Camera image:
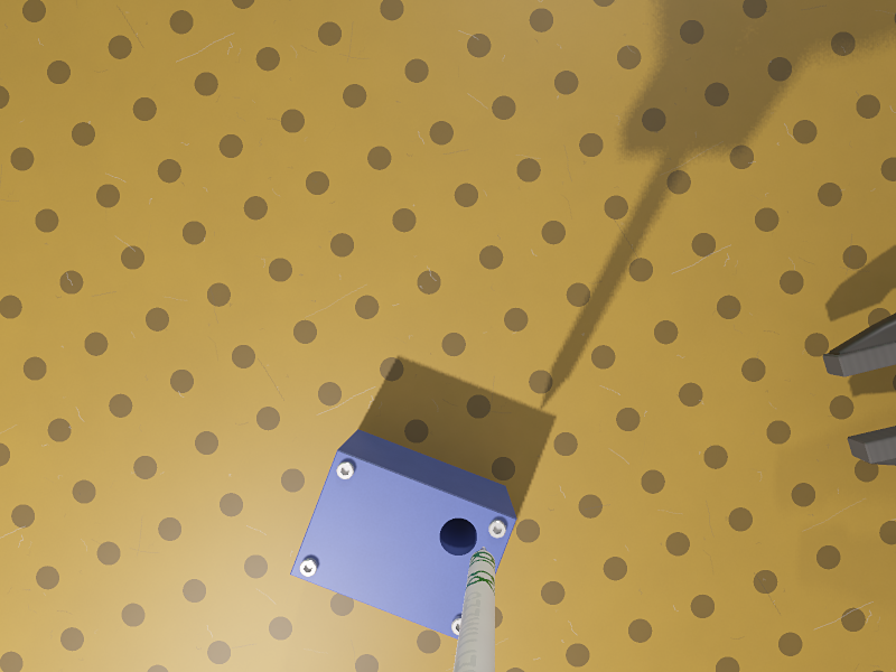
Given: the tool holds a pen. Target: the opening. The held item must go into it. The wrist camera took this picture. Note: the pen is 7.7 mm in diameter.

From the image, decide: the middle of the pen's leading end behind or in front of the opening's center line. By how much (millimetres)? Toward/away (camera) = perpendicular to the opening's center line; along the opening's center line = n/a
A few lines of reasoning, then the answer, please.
Leading end at (483, 547), opening at (458, 536)
Gap along the axis ≈ 10.4 mm
Pushed straight in, it lands at (481, 534)
Its miss has a component of 0.1 px toward the viewer
Scale that way ≈ 2.83 px/mm
Offset = 0.1 / 2.83 = 0.0 mm
Final answer: 0.0 mm
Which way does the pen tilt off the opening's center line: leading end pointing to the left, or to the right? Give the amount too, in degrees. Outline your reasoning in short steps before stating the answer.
Leading end at (483, 547)
50 mm back along its center line: (478, 616)
If it were straight, that would be at (497, 642)
The difference has a component of 16.8 px to the left
At about 4.35 px/mm, that's 16.8 / 4.35 = 3.9 mm
Its tail end leans asin(3.9 / 50) = 4° that way, so its leading end points to the right
Final answer: 4° right
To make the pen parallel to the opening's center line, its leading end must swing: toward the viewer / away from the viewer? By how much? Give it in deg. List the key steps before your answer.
Leading end at (483, 547)
50 mm back along its center line: (478, 616)
If it were straight, that would be at (497, 642)
The difference has a component of 25.9 px toward the viewer
At about 4.34 px/mm, that's 25.9 / 4.34 = 6.0 mm
Its tail end leans asin(6.0 / 50) = 7° that way, so its leading end points away from the viewer
Final answer: 7° toward
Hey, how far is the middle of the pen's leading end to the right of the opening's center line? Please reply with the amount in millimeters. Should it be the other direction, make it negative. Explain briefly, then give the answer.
Leading end at (483, 547), opening at (458, 536)
Gap along the axis ≈ 10.4 mm
Pushed straight in, it lands at (481, 534)
Its miss has a component of 23.6 px to the right
Scale that way ≈ 2.83 px/mm
Offset = 23.6 / 2.83 = 8.3 mm
Final answer: 8.3
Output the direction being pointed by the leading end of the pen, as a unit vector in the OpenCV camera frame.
[0.10, 0.11, 0.99]
